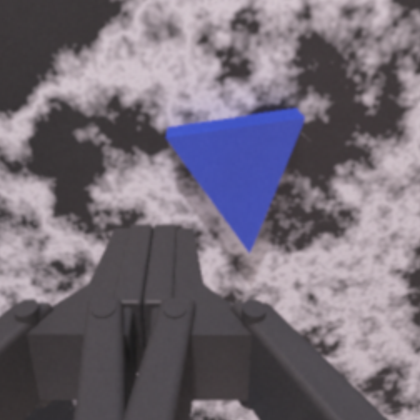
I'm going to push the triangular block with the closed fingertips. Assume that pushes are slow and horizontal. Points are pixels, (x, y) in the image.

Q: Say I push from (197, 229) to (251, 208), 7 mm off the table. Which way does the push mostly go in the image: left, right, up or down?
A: right

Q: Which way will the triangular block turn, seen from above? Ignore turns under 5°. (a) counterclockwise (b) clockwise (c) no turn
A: a
